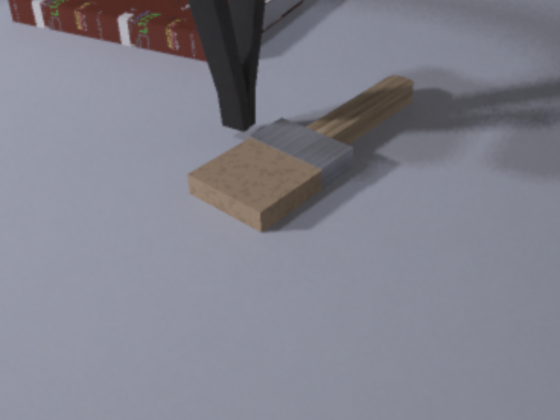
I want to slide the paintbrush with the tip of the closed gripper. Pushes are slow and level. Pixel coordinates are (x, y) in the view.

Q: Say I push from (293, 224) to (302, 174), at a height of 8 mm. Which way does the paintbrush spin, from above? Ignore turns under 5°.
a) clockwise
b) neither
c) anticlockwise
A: a
